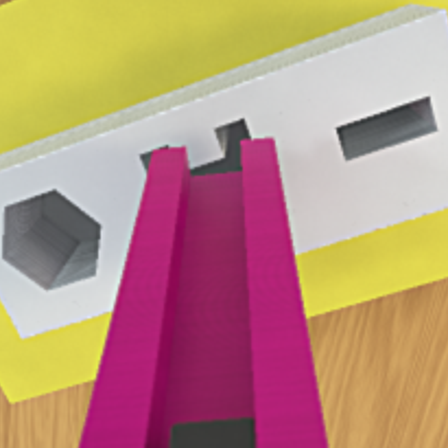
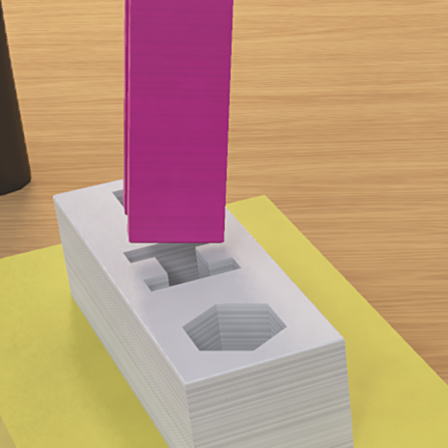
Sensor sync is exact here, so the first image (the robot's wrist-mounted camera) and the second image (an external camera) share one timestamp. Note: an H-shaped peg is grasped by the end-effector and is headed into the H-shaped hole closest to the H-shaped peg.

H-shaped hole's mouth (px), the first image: (210, 188)
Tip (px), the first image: (220, 196)
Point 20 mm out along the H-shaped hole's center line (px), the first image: (205, 208)
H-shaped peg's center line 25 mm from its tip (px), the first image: (219, 236)
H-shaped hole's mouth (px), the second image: (181, 260)
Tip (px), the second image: (172, 225)
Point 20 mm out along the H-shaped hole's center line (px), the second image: (174, 213)
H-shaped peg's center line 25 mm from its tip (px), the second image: (174, 164)
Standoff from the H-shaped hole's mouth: 13.1 mm
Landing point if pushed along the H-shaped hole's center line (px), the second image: (177, 255)
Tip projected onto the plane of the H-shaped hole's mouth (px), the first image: (222, 183)

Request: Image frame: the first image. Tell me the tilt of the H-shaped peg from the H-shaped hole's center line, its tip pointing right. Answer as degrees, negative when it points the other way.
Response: -4.6

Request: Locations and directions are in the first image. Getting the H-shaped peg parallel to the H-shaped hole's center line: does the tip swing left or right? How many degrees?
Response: Right, 4.6°

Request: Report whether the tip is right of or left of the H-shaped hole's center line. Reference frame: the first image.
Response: Right

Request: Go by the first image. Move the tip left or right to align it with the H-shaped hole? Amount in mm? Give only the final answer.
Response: Left, 3.6 mm

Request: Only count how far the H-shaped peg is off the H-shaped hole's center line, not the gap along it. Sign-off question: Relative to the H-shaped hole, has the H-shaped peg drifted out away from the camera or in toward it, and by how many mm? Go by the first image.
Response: In toward the camera, 2.5 mm

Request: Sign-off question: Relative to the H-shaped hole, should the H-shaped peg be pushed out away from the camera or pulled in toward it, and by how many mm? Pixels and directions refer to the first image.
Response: Out away from the camera, 2.5 mm

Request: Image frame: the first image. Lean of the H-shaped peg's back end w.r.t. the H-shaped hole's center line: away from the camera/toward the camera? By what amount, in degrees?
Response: Away, 7.5°

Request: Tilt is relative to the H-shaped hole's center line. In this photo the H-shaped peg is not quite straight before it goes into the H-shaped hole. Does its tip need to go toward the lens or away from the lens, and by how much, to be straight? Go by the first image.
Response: Away from the lens, 7.5°

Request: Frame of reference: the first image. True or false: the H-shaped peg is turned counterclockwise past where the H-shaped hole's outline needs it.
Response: False

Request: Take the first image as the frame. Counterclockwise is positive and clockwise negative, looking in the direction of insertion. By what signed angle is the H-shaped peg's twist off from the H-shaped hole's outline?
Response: -13.7°
